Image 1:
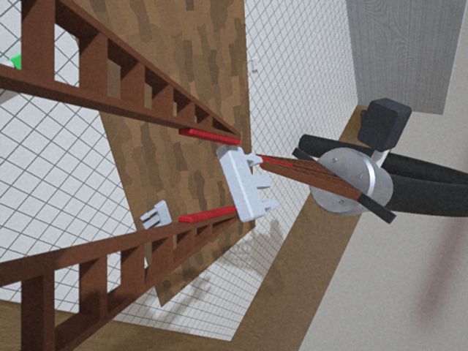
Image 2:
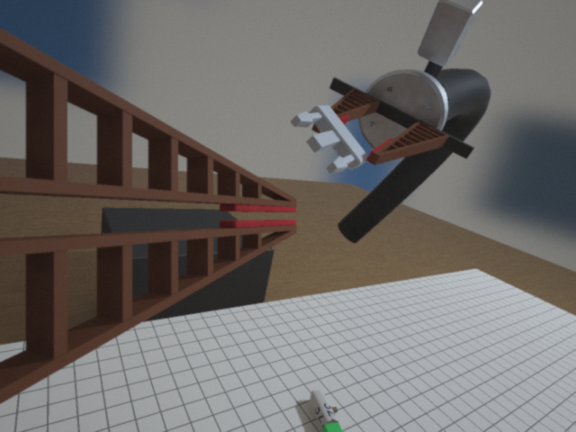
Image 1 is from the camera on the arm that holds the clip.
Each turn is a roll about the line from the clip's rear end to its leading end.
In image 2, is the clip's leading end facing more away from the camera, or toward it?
toward
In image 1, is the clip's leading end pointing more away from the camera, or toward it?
away
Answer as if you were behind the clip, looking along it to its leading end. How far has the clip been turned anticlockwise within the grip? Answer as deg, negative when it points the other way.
23
